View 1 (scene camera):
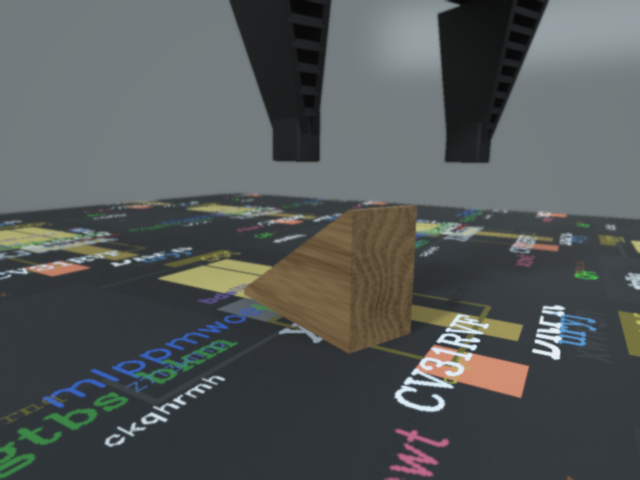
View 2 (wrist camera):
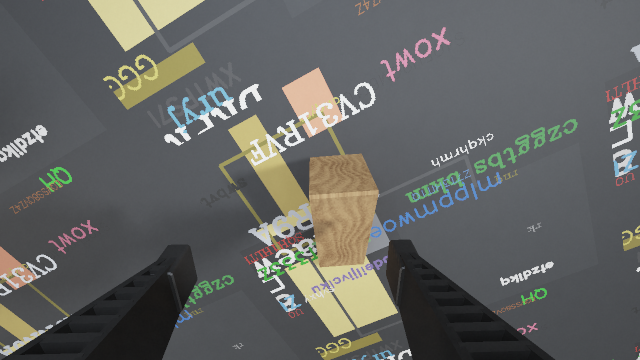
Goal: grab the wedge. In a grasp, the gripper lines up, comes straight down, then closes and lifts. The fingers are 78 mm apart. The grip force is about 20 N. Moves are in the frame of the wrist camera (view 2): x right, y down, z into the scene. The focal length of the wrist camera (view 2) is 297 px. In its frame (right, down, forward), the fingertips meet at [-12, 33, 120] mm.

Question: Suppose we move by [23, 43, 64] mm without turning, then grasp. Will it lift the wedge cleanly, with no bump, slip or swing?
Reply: No

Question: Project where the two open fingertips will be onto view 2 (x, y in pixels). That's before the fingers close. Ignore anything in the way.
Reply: [275, 302] and [400, 299]

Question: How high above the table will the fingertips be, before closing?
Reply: 21 mm

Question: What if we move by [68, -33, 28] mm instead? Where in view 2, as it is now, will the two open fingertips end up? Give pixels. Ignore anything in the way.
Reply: [354, 180] and [509, 177]

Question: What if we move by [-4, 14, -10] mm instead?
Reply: [172, 306] and [382, 301]
